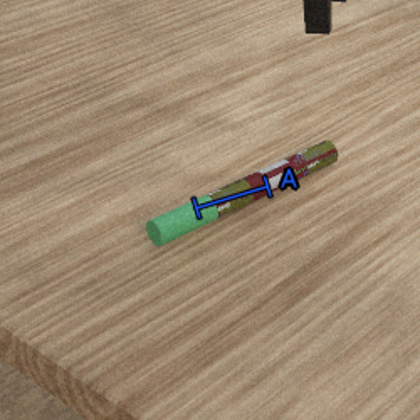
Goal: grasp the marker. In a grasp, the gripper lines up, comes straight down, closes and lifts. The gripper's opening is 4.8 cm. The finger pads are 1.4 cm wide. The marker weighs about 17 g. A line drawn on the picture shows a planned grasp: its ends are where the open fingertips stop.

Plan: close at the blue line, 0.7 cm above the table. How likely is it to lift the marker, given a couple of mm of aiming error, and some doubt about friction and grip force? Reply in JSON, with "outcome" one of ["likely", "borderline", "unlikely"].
{"outcome": "unlikely"}
